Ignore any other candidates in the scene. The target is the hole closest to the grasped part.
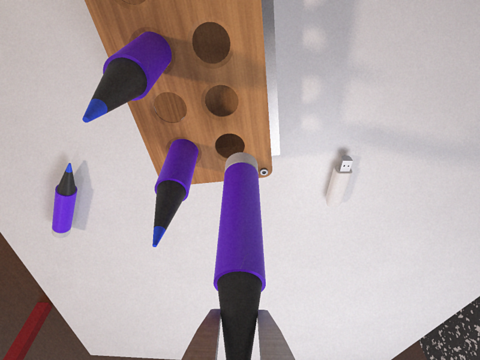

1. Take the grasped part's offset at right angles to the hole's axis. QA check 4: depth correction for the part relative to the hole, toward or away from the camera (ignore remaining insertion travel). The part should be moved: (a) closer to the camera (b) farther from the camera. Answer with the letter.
b
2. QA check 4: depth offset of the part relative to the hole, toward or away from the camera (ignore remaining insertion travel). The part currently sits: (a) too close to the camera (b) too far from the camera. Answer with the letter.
a
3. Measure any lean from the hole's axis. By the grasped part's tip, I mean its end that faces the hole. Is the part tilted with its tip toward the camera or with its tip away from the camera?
It's tilted 2° with its tip away from the camera.
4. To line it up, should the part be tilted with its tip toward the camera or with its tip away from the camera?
Tilt it 2° with its tip toward the camera.
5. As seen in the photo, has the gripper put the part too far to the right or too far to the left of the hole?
It has put it too far to the right.
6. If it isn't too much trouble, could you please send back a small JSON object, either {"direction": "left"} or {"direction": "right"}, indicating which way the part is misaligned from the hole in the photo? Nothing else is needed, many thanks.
{"direction": "right"}
